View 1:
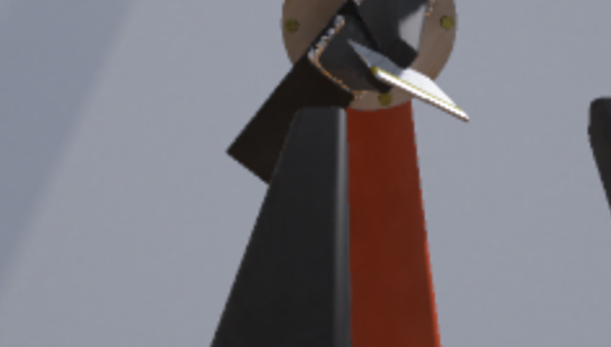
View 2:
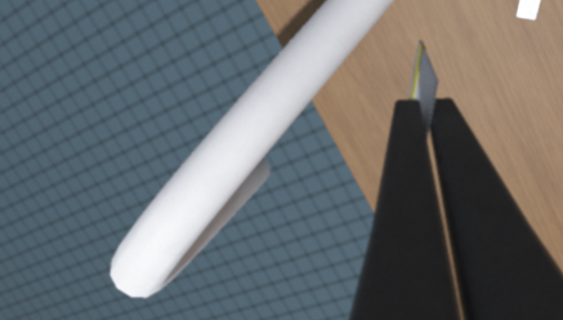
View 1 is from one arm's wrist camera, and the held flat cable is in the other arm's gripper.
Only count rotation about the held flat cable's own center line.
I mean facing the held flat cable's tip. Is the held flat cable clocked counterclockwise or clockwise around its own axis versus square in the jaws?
counterclockwise
